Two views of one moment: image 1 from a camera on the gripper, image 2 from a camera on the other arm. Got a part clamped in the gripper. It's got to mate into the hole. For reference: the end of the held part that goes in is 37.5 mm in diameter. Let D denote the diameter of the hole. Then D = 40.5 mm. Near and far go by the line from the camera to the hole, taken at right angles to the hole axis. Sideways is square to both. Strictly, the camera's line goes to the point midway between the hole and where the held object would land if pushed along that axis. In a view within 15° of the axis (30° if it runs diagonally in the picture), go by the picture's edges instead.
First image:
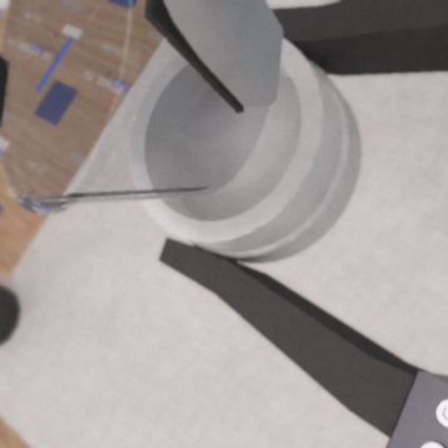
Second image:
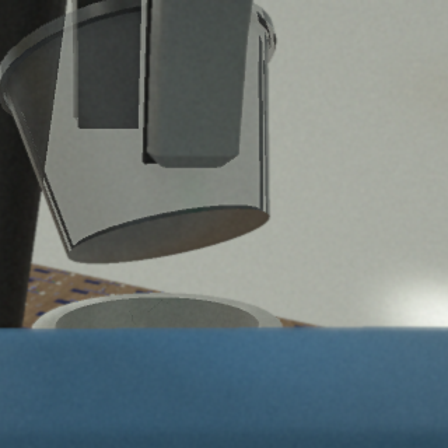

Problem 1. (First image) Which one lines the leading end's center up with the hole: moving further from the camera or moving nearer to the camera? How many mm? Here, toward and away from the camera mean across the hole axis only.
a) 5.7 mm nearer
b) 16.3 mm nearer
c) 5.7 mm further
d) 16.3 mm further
c

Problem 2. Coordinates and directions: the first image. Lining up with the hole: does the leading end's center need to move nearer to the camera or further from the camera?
further

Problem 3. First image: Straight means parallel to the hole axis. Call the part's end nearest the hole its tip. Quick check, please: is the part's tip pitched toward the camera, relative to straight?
Yes

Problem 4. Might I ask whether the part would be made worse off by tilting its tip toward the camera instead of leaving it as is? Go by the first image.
Yes

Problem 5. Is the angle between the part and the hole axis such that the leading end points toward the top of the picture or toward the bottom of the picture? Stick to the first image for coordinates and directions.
up

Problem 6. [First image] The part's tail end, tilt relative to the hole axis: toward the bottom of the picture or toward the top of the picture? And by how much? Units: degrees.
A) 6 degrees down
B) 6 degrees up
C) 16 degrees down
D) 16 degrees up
C
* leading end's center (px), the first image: (206, 101)
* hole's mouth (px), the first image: (217, 133)
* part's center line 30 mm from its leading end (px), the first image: (64, 59)
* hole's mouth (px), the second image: (156, 322)
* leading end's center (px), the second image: (168, 239)
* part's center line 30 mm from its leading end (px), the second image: (138, 81)
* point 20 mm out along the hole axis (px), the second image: (156, 221)
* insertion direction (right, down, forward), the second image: [0.01, 0.95, 0.30]
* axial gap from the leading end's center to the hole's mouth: 17.7 mm
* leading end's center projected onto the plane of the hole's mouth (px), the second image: (168, 331)
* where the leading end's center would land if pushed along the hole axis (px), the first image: (245, 131)

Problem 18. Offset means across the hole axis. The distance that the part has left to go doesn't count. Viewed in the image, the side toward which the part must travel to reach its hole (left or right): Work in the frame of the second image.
Left

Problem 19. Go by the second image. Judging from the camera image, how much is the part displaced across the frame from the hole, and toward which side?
2.2 mm toward the right

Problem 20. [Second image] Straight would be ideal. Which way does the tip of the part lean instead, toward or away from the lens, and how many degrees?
Toward the lens, 20°

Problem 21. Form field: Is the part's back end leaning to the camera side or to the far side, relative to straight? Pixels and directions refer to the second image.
The back end leans 20° to the far side.
